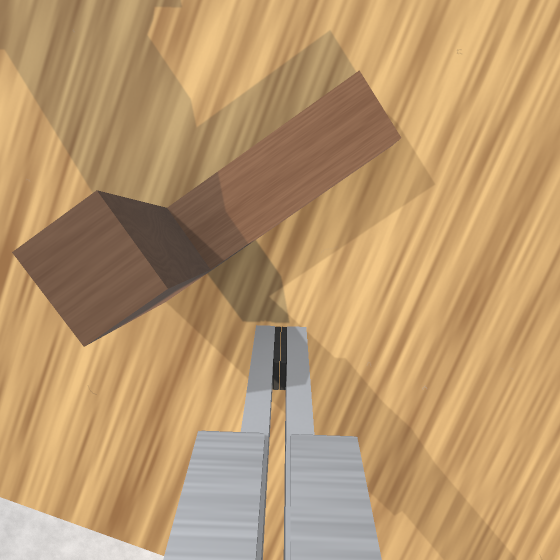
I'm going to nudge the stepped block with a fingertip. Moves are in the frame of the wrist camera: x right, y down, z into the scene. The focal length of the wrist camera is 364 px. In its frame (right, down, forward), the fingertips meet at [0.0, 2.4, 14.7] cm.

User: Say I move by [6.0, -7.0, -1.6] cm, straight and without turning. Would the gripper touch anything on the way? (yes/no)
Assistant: no

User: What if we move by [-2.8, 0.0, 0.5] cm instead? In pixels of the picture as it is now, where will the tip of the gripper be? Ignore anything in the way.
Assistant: [213, 337]

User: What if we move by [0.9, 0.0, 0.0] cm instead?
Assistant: [301, 339]

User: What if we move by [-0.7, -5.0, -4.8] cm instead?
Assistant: [255, 186]
